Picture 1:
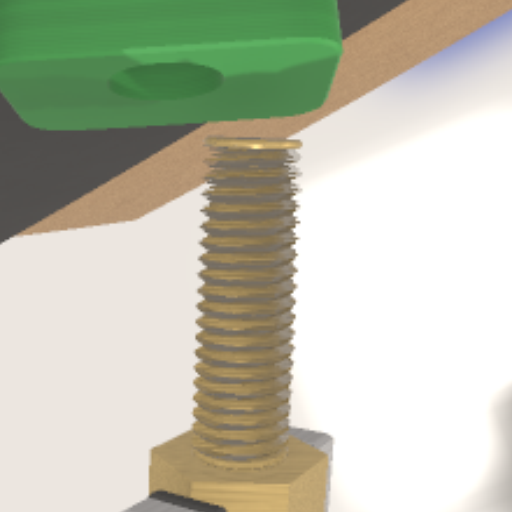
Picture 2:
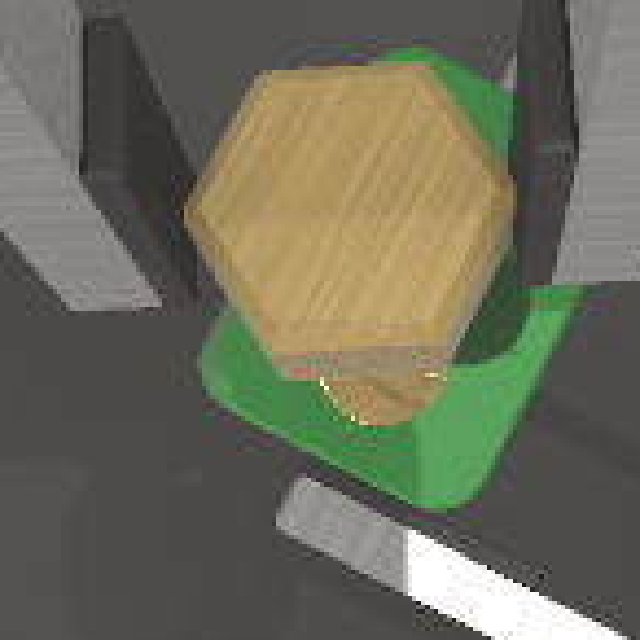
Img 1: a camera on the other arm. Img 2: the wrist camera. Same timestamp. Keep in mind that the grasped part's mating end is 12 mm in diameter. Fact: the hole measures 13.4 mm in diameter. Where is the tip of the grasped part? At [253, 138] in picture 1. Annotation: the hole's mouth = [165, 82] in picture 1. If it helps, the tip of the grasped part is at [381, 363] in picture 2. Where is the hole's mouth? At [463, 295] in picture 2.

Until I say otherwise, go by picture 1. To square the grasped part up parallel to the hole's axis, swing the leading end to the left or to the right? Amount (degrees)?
left, 6 degrees
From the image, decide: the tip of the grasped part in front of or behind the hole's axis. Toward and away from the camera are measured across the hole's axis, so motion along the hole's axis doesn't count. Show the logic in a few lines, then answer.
Picture 1: leading end at [253, 138], hole at [165, 82]
Picture 2: leading end at [381, 363], hole at [463, 295]
Let g be the gap along the axis, d the offset away from picture 1's camera, and s the offset to the right in picture 1
s ≈ 9.7 mm
In picture 1 it looks 7.1 mm out along the axis: 0.95 g + 0.32 d - 0.02 s = 7.1
In picture 2 it looks -8.1 mm out along the axis: 0.21 g - 0.8 d - 0.56 s = -8.1
Solving: g = 6.0 mm, d = 4.9 mm
=> behind
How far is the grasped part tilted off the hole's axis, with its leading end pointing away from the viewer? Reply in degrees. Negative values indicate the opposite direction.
-16
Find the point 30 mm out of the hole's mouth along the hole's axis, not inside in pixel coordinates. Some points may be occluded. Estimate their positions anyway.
[180, 349]
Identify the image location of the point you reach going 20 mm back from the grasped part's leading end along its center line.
[246, 306]
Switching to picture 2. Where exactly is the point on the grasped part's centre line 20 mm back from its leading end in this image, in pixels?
[370, 309]
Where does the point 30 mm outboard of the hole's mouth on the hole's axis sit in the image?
[543, 285]
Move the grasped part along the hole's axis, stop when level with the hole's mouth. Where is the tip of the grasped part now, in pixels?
[371, 362]
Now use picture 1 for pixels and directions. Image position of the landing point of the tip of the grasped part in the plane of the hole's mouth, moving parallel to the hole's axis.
[249, 90]
